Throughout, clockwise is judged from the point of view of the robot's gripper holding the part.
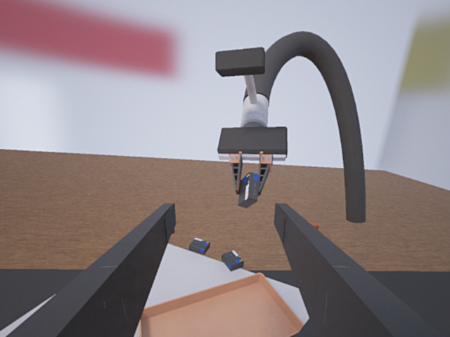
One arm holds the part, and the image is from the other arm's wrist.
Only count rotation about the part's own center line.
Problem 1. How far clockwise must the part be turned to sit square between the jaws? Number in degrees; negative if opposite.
30

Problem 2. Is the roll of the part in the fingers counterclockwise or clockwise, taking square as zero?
Counterclockwise
